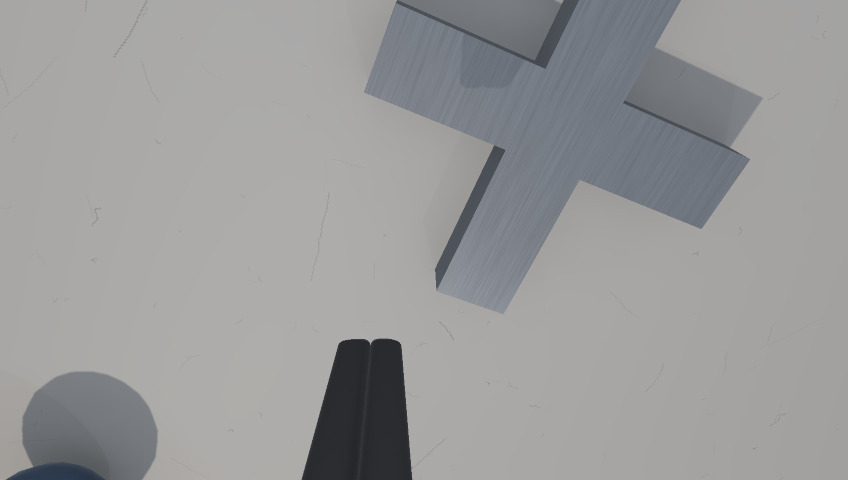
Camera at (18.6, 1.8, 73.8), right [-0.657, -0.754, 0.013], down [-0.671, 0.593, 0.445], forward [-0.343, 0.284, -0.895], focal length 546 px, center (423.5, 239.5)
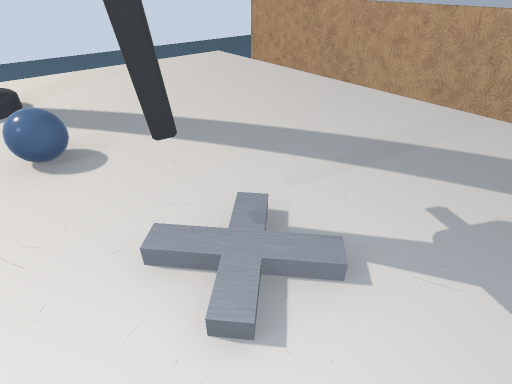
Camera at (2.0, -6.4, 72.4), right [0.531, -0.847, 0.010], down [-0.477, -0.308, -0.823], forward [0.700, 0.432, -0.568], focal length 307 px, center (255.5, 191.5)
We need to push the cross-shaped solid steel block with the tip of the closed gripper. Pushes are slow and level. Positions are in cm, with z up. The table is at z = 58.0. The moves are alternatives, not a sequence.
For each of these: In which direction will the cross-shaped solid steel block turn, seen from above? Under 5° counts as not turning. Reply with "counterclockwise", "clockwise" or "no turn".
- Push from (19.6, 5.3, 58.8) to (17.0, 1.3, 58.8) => clockwise
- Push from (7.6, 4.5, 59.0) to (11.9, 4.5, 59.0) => clockwise
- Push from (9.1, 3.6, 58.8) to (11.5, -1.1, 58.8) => counterclockwise
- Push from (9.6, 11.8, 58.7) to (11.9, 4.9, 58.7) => no turn
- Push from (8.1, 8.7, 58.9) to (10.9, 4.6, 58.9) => no turn
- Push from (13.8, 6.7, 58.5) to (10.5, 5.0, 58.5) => counterclockwise
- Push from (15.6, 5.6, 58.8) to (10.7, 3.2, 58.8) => counterclockwise
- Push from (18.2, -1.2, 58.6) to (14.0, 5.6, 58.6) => counterclockwise
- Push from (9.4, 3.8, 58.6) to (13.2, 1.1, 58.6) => no turn
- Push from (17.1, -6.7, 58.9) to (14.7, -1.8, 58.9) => no turn
